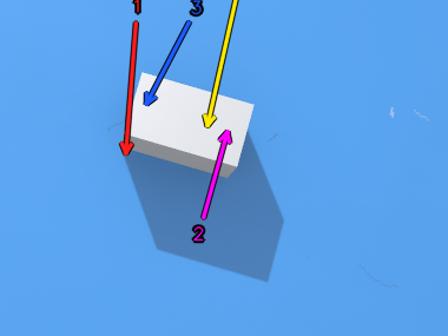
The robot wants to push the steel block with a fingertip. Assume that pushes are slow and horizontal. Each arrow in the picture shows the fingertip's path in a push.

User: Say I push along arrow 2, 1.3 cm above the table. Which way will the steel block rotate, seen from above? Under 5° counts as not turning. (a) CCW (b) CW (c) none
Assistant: a
